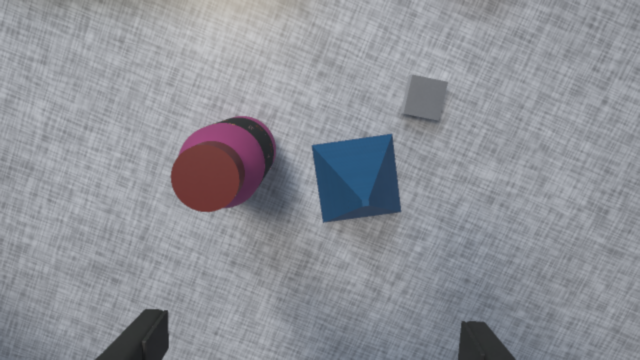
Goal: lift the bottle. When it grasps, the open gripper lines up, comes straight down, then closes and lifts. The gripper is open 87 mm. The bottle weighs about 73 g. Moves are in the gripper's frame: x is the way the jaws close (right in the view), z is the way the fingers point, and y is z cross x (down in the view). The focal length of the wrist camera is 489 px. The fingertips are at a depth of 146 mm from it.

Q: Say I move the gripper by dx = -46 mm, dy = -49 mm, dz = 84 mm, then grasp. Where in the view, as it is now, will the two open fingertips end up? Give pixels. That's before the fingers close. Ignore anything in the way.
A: [121, 133] and [315, 140]

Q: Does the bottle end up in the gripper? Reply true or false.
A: false
